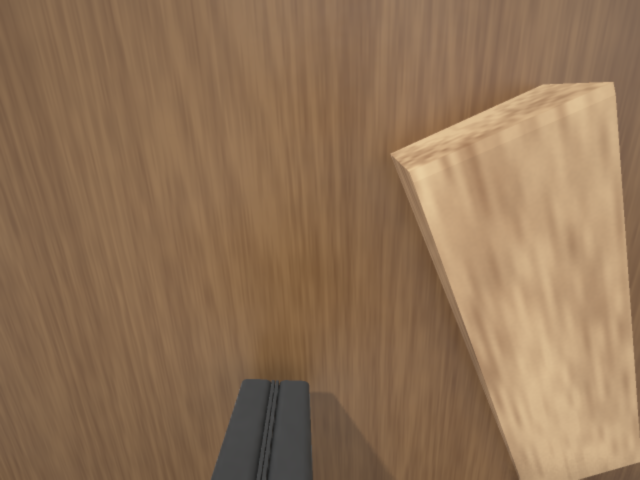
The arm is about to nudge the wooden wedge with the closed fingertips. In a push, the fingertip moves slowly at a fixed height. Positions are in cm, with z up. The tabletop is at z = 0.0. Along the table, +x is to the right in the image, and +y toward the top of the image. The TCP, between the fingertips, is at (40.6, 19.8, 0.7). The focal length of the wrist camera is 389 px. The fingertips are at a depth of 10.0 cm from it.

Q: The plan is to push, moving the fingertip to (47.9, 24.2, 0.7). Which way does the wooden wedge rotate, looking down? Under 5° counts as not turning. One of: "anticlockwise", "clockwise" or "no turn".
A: clockwise

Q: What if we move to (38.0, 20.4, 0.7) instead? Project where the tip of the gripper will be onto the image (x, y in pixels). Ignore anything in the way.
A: (170, 379)
